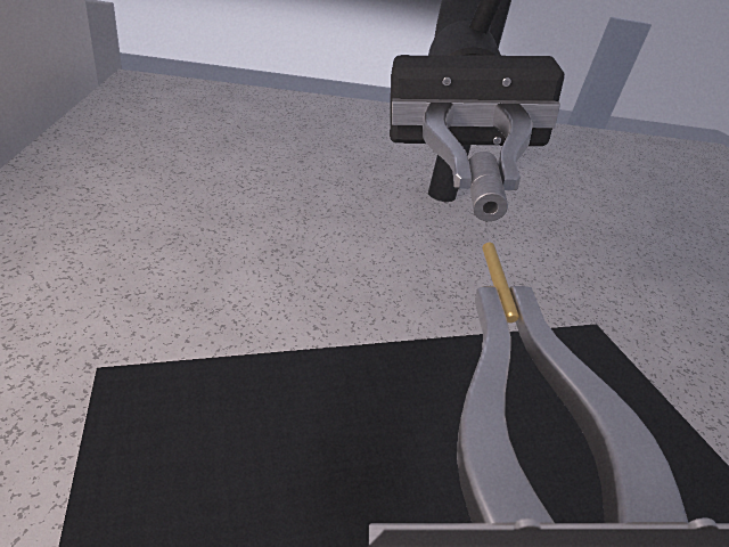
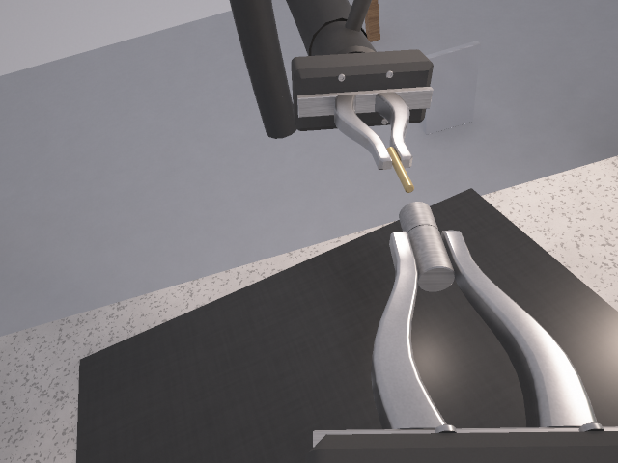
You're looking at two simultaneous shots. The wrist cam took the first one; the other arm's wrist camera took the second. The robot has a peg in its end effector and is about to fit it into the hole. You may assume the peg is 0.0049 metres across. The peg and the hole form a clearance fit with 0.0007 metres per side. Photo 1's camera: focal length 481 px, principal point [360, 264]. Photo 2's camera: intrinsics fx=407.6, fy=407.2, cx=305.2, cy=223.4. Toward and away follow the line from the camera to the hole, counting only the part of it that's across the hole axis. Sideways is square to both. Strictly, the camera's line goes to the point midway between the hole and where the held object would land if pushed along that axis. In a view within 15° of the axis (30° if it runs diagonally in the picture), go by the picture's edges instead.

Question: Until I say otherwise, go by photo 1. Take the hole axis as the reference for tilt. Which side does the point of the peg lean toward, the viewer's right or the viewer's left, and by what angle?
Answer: The viewer's left, 5°

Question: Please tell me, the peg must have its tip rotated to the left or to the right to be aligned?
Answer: To the right.

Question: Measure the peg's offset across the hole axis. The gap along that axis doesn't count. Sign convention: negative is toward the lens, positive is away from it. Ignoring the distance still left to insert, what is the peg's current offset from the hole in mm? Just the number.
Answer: 2.5

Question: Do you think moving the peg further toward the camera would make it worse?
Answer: No

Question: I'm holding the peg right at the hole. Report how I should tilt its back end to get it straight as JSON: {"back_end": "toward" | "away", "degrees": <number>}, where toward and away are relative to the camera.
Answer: {"back_end": "toward", "degrees": 2}

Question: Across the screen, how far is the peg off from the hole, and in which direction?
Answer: 3.7 mm to the left

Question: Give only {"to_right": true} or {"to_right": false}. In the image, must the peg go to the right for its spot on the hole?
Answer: {"to_right": true}
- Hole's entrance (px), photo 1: [490, 207]
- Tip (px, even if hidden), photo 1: [488, 246]
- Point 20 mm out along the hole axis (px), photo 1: [495, 234]
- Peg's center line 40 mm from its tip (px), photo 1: [511, 317]
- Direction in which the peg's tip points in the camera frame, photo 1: [0.01, -0.63, 0.77]
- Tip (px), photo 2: [410, 189]
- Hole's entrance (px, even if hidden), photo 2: [414, 213]
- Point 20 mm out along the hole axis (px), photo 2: [406, 188]
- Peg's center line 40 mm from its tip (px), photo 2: [390, 150]
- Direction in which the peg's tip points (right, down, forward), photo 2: [0.10, 0.64, -0.76]
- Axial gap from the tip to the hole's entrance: 2.36 cm
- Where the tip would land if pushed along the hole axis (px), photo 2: [419, 219]
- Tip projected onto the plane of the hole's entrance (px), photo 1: [482, 214]
